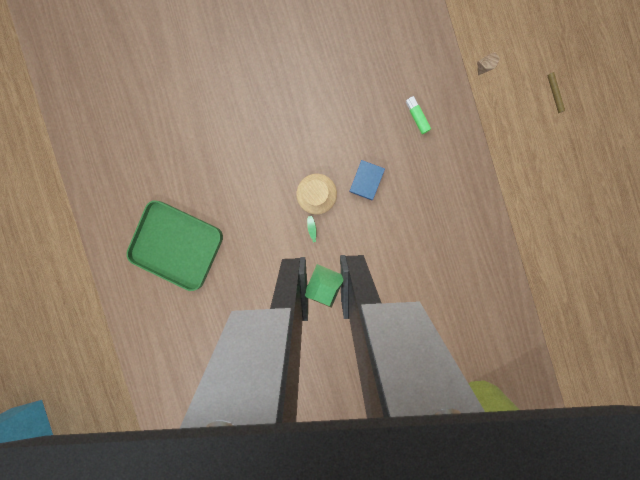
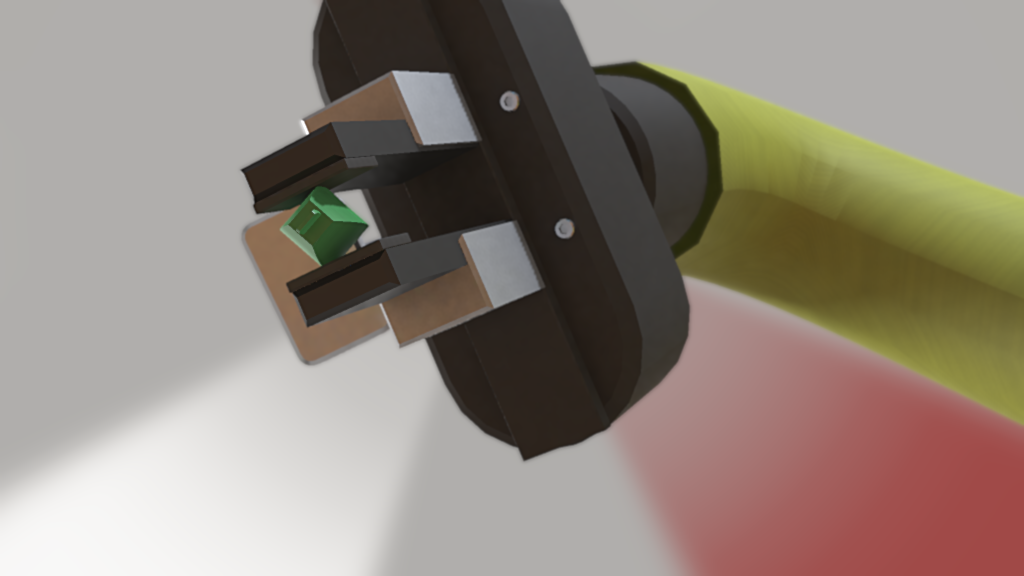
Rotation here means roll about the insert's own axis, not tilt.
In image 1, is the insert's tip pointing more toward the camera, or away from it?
away

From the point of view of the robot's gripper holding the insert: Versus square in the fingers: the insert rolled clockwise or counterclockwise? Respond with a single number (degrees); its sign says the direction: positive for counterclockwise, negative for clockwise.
-26

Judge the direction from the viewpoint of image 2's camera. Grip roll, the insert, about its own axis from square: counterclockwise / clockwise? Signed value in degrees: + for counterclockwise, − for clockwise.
26

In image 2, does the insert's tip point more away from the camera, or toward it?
toward

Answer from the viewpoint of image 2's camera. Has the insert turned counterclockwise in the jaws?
yes

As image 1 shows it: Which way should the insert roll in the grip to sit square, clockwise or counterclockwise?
counterclockwise
